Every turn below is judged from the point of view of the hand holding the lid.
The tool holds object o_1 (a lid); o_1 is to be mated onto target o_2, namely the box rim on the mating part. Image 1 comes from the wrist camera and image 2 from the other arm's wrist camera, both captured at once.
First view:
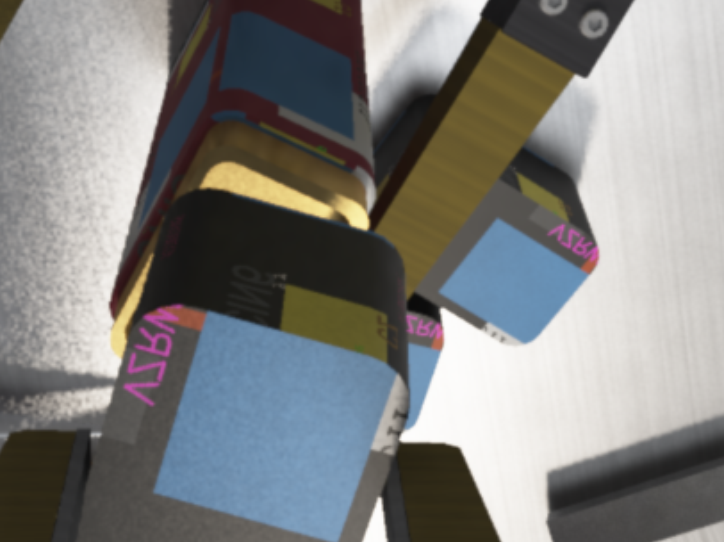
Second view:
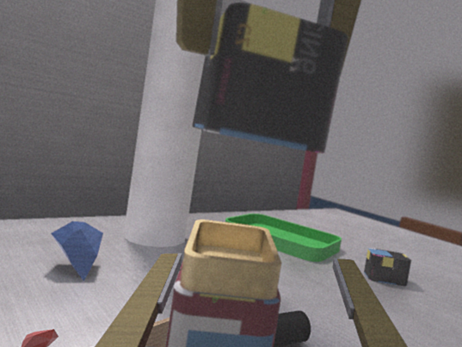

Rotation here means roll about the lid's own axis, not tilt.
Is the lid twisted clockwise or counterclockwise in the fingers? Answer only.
Clockwise

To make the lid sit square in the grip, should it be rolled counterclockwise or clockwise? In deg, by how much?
Counterclockwise, 13°

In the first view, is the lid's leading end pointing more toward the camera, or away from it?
Away
